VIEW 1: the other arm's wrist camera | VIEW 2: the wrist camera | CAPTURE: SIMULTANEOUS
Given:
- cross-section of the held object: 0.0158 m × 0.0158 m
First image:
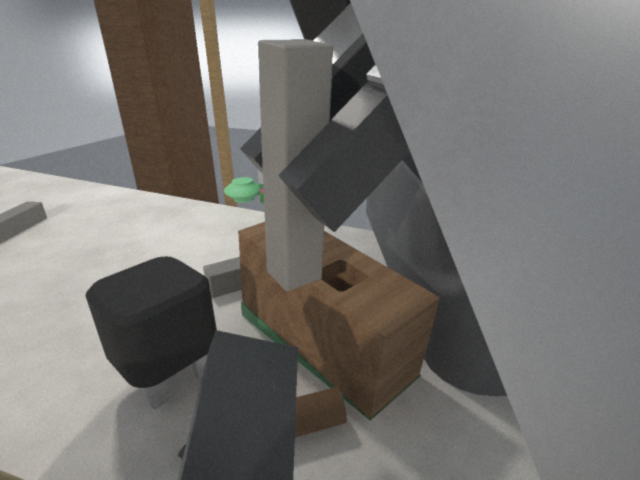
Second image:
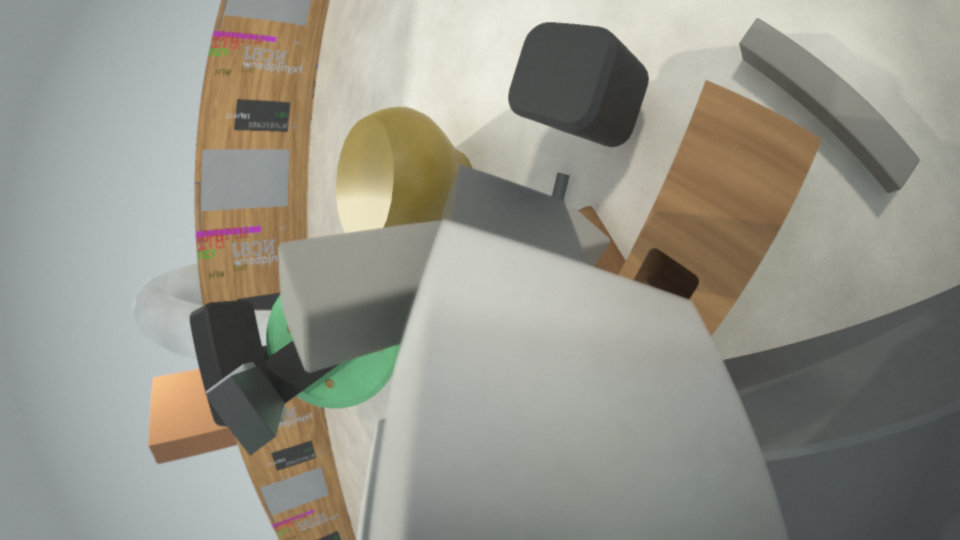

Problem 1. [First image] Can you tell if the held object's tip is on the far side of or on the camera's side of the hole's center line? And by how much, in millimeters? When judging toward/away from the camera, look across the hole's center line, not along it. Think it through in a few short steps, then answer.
The first image: tip at (294, 274), hole at (340, 274)
The second image: tip at (579, 243), hole at (662, 286)
Let g be the gap along the axis, d the offset away from the first image's camera, and s the offset to the right in the first image
s ≈ -18.9 mm
In the first image it looks -1.8 mm out along the axis: 0.81 g + 0.58 d + 0.04 s = -1.8
In the second image it looks 12.6 mm out along the axis: 0.39 g - 0.85 d + 0.36 s = 12.6
Solving: g = 11.3 mm, d = -17.6 mm
Answer: 17.6 mm to the camera's side
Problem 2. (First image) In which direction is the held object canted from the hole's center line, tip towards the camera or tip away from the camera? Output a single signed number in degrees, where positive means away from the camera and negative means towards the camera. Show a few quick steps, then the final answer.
Tip at (294, 274)
50 mm back along its center line: (294, 145)
If it were straight, that would be at (297, 145)
The difference has a component of 0.7 px towards the camera
At about 1.01 px/mm, that's 0.7 / 1.01 = 0.7 mm
Its back end leans asin(0.7 / 50) = 1° that way, so its tip points away from the camera
Answer: 1
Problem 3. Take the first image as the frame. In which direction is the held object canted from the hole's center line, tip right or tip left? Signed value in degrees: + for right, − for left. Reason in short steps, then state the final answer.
Tip at (294, 274)
50 mm back along its center line: (294, 145)
If it were straight, that would be at (297, 145)
The difference has a component of 2.4 px left
At about 3.19 px/mm, that's 2.4 / 3.19 = 0.8 mm
Its back end leans asin(0.8 / 50) = 1° that way, so its tip points right
Answer: 1
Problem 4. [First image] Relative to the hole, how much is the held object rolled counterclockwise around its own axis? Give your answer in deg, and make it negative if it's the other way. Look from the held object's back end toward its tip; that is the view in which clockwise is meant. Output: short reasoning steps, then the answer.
Across its tip, its midline runs from (276, 280) to (310, 268)
Matched to the hole, that would run from (278, 282) to (308, 267)
So it's rolled about 8° clockwise
Answer: -8
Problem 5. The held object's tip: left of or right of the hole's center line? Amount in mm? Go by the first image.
18.9 mm left
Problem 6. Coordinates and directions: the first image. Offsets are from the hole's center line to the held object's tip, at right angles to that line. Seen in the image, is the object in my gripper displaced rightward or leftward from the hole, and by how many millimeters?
Leftward, 18.9 mm
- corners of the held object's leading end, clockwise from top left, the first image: (267, 270), (300, 259), (321, 278), (286, 291)
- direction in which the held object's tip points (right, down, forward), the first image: [-0.04, 0.85, 0.52]
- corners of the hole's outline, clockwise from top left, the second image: (652, 244), (702, 279), (670, 327), (625, 293)
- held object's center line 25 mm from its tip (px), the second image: (523, 256)
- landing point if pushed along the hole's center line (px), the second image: (597, 239)
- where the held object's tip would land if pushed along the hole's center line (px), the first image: (293, 297)
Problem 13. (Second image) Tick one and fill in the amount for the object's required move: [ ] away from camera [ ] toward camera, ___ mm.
Toward camera, 14.6 mm
